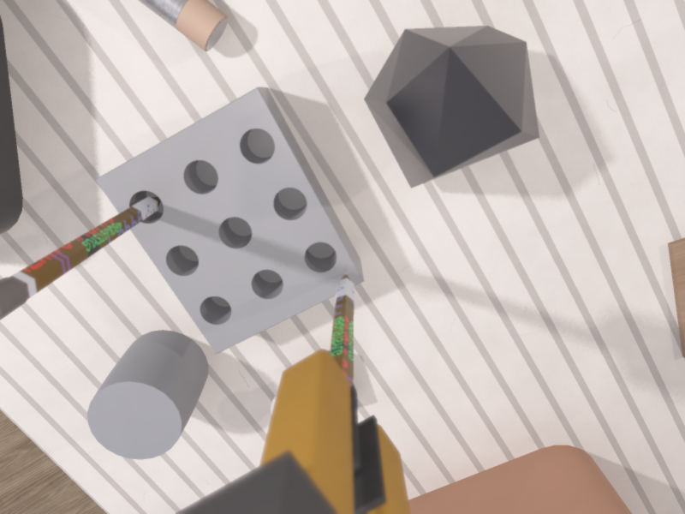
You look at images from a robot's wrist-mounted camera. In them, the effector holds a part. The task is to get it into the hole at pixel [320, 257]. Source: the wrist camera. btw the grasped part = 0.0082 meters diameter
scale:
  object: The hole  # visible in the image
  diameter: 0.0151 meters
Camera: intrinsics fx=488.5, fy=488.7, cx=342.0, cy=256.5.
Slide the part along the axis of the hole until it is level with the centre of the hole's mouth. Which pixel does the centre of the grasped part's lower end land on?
(345, 273)
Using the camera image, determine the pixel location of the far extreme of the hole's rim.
(321, 272)
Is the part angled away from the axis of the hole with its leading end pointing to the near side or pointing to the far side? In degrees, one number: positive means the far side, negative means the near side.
2
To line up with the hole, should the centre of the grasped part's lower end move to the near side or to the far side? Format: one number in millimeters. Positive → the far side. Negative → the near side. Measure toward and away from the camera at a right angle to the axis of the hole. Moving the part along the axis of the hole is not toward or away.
-8.1
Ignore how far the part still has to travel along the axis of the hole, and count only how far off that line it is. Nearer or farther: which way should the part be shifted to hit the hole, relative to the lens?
Nearer
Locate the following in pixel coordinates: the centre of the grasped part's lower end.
(345, 274)
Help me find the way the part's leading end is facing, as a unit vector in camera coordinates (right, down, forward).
[0.02, -0.29, 0.96]
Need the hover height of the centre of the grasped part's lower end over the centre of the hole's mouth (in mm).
1.0 mm
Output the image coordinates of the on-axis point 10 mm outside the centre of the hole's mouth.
(320, 264)
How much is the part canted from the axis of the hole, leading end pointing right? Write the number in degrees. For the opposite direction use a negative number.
3
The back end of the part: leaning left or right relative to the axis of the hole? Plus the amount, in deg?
left, 3°
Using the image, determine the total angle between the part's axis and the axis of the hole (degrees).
3°
